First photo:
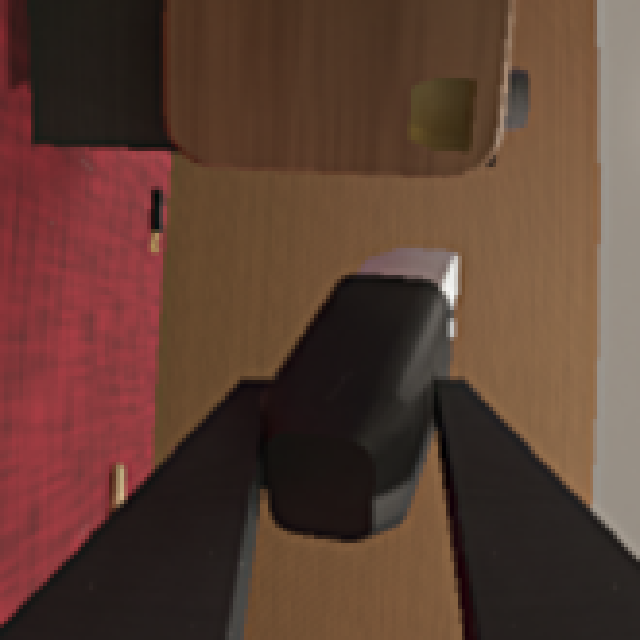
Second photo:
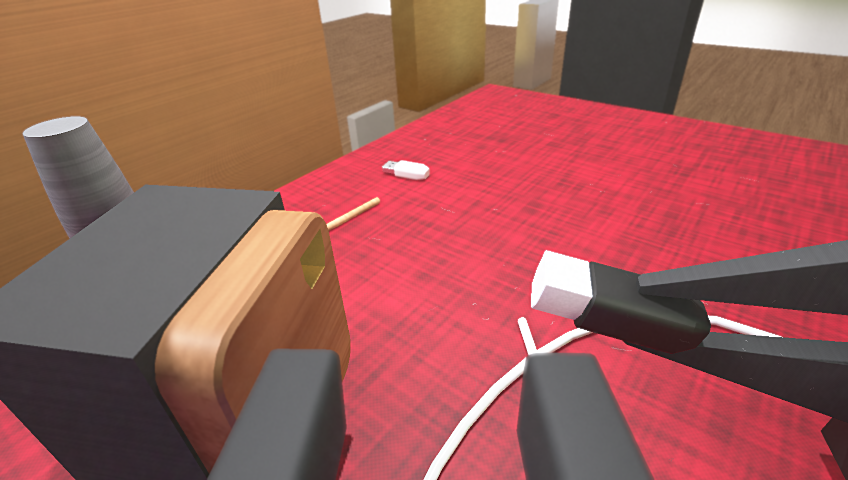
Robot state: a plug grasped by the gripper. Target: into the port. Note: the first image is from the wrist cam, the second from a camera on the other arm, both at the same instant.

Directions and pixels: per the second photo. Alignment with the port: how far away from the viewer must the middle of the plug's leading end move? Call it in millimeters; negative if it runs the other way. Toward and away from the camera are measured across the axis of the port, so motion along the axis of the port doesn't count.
-14
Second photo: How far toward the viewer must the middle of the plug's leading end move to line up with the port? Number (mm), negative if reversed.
14
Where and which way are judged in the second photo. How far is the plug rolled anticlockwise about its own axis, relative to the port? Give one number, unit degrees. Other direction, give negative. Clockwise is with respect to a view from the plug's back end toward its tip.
3
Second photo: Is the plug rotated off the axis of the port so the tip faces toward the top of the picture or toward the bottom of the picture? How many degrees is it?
up, 11 deg
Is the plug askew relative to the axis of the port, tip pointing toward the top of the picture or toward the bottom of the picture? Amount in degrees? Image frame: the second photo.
up, 11 deg
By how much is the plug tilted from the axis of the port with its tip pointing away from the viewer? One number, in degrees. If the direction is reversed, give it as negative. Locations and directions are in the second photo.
-8
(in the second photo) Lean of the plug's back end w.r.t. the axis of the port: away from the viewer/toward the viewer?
away
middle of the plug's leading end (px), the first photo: (409, 297)
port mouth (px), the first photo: (442, 114)
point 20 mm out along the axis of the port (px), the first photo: (452, 142)
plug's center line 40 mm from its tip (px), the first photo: (339, 447)
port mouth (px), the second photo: (314, 260)
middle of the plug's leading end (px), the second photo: (538, 281)
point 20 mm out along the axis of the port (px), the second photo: (380, 265)
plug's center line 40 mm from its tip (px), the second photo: (670, 317)
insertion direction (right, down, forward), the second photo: [-0.98, -0.07, 0.18]
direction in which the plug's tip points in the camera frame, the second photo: [-0.96, -0.26, 0.05]
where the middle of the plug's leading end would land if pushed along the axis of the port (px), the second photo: (331, 265)
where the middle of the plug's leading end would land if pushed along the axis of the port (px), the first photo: (392, 160)
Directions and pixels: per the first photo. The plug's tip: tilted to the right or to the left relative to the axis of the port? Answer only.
right
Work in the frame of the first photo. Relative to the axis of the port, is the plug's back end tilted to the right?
no
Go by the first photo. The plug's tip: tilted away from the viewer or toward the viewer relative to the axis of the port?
away
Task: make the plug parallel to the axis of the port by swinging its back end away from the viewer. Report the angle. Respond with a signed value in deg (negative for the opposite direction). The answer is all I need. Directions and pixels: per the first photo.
5
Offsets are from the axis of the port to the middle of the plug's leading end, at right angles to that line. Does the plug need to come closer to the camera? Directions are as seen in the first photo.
Yes.
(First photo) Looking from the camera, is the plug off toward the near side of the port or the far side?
Far side
